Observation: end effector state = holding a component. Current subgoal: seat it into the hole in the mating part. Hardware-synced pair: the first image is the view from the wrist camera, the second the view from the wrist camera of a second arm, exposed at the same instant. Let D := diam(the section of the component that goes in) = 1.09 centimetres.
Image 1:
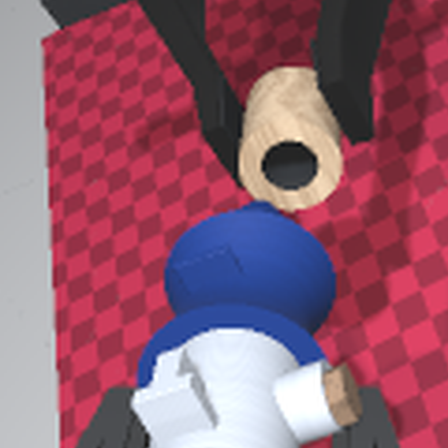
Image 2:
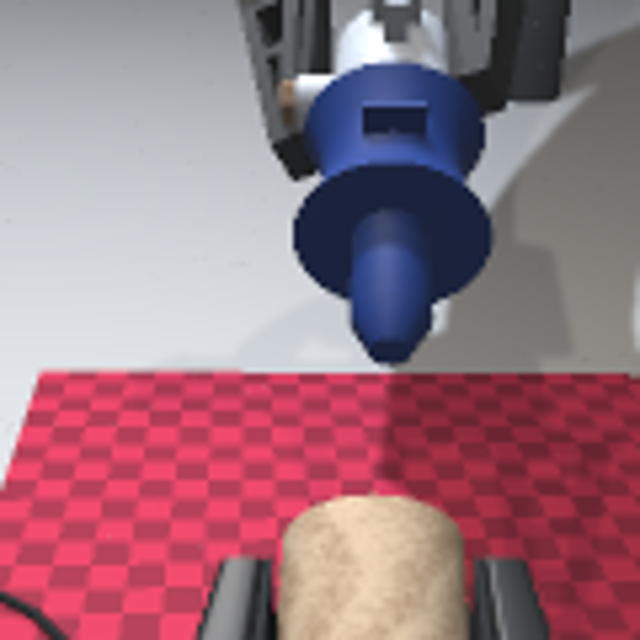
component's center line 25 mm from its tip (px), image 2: x=393, y=219
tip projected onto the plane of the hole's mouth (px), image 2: x=392, y=517
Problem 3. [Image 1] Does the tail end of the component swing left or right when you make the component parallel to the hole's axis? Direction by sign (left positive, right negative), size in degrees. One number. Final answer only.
-1
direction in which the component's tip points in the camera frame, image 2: [-0.03, 0.69, -0.72]
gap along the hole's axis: 24.2 mm
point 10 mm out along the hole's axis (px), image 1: x=288, y=192
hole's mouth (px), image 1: x=290, y=165
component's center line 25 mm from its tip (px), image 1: x=247, y=301
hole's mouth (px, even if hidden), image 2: x=373, y=548
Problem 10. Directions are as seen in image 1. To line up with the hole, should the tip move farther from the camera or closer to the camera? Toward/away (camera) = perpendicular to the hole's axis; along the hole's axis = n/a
farther
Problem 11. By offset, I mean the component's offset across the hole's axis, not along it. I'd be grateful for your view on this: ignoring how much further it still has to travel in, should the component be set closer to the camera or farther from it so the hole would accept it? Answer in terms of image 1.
farther
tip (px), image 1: x=260, y=212
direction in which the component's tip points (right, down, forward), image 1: [0.03, -0.37, 0.93]
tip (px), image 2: x=390, y=352
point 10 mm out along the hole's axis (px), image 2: x=373, y=475
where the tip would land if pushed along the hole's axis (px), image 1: x=267, y=144
